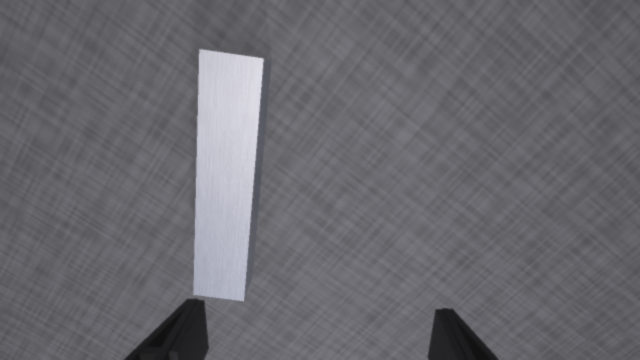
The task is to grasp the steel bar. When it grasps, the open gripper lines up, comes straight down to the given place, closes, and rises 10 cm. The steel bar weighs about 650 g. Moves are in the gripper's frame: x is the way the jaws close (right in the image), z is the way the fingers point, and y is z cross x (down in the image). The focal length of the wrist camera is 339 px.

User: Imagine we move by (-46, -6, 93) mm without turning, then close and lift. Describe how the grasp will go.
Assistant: It's held firmly, and lifts cleanly.

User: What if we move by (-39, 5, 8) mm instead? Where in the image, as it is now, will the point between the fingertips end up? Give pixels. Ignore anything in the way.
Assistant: (187, 318)

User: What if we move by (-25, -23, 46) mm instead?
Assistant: (257, 186)
